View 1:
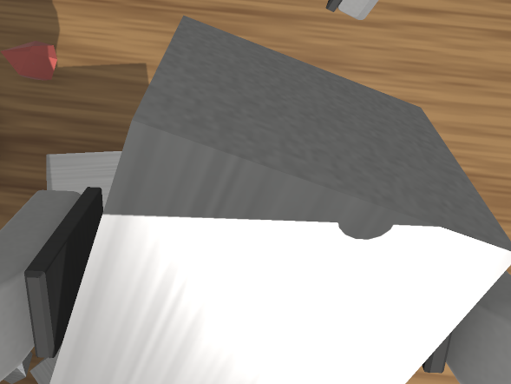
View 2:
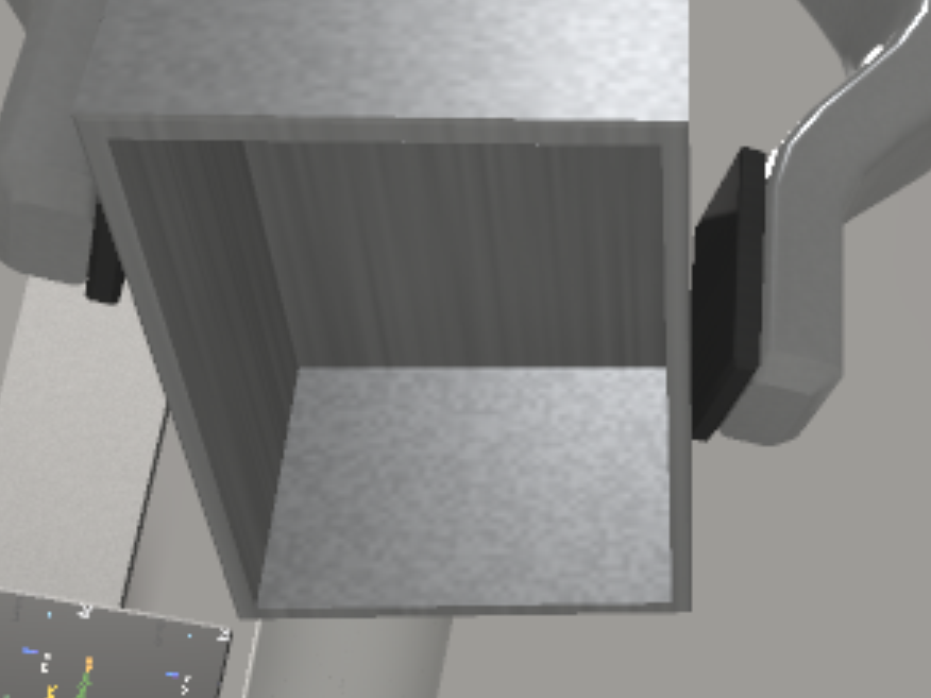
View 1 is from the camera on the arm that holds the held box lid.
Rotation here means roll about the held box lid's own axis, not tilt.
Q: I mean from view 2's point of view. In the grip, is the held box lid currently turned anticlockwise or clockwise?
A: Anticlockwise
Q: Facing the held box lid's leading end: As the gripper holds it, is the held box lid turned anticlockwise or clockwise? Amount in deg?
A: 19.7 degrees anticlockwise
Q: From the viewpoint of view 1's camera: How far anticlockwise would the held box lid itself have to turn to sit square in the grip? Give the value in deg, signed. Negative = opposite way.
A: 19.7
